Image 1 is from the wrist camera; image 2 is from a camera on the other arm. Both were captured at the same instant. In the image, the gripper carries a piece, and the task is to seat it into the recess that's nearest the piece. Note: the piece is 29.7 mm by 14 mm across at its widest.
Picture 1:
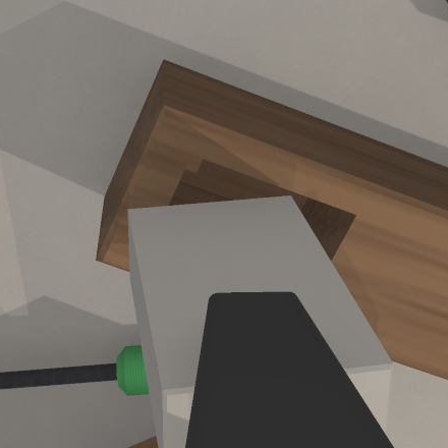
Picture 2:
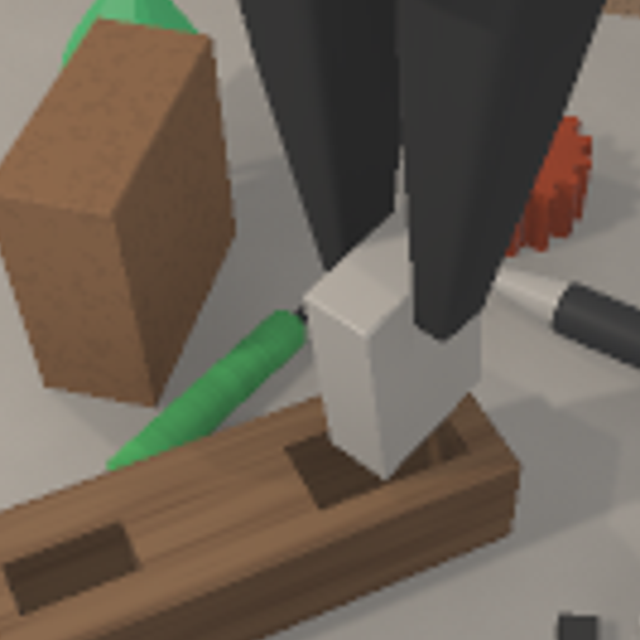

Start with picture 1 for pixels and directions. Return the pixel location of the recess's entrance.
(255, 224)
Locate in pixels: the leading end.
(209, 235)
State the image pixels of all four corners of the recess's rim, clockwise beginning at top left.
(191, 154), (356, 214), (315, 289), (155, 233)
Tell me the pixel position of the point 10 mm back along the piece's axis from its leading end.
(221, 266)
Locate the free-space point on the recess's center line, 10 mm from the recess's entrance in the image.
(262, 255)
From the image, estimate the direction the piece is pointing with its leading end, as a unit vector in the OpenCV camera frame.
[-0.15, -0.30, 0.94]
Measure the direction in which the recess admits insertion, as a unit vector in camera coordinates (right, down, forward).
[-0.01, -0.32, 0.95]
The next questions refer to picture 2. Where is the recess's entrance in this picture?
(377, 449)
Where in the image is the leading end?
(406, 412)
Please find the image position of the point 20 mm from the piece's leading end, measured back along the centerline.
(401, 351)
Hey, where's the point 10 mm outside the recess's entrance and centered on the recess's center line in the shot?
(377, 417)
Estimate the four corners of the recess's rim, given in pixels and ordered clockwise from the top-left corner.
(283, 447), (430, 392), (471, 452), (320, 511)
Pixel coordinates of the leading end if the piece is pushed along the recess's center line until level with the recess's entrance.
(406, 424)
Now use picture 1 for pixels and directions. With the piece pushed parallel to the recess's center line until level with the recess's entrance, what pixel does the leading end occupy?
(208, 224)
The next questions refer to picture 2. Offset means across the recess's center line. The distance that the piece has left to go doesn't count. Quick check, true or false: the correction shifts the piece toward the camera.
True
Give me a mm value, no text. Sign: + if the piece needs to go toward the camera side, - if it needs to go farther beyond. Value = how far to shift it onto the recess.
6.6
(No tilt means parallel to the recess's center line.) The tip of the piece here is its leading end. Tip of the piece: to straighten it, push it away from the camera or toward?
Toward
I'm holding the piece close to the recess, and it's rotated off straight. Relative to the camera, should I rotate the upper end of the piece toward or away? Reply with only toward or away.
away
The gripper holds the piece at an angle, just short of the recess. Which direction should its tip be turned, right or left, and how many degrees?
Left, 4 degrees
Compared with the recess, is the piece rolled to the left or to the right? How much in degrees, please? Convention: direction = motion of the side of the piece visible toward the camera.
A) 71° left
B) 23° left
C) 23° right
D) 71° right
C
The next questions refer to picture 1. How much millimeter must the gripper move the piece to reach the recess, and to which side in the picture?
8.6 mm to the right
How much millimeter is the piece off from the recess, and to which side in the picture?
8.6 mm to the left
